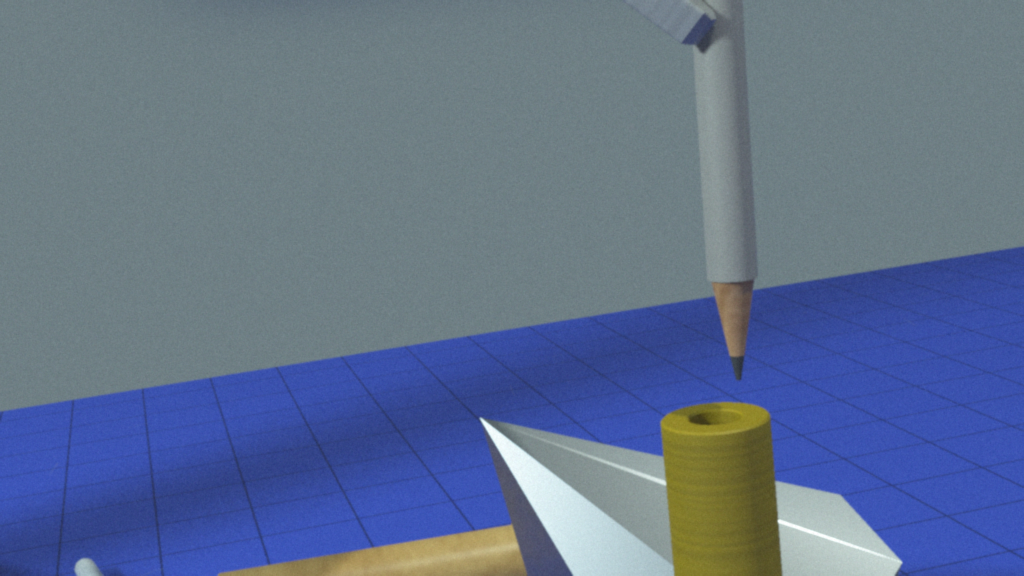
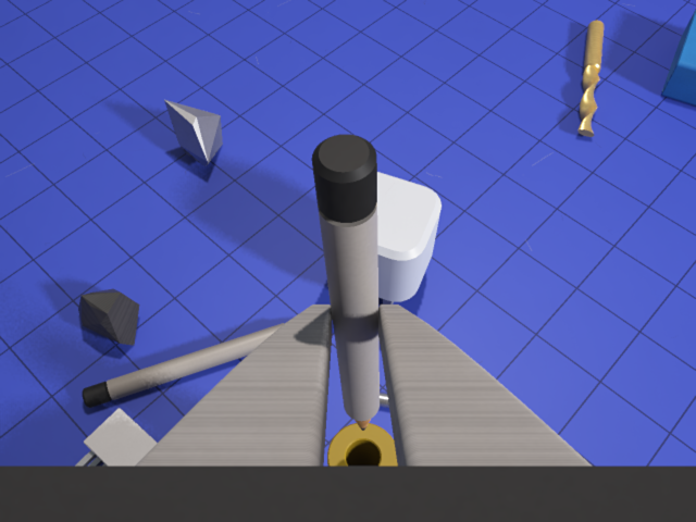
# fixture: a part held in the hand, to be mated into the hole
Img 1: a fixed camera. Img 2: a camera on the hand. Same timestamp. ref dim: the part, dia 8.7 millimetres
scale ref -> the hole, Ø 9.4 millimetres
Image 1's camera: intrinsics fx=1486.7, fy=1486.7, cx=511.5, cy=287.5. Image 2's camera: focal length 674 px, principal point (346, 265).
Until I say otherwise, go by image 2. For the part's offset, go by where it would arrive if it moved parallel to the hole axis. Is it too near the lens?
No
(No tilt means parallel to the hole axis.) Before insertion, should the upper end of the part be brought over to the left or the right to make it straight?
right
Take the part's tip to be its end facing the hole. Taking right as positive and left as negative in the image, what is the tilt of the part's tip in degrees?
2.6°
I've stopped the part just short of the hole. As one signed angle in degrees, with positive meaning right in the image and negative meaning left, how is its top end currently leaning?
-2.6°
